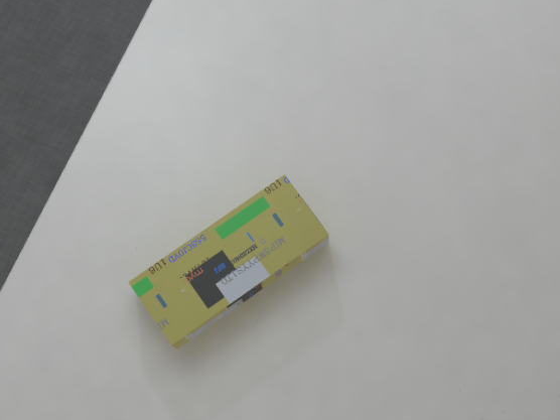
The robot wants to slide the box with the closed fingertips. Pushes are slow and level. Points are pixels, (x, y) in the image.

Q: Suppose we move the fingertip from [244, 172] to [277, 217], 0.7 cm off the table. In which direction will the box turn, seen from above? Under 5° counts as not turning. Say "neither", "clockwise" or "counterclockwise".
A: clockwise
